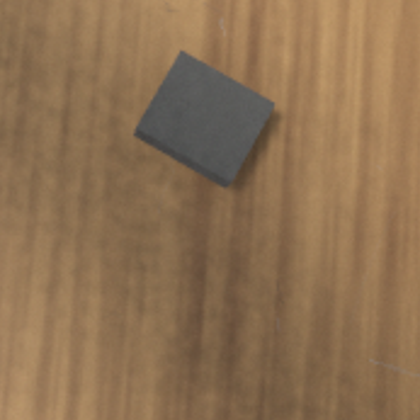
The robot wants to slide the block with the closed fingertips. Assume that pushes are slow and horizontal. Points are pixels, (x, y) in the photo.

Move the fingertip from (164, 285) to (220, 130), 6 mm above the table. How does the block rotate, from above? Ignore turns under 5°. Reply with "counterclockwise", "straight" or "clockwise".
counterclockwise
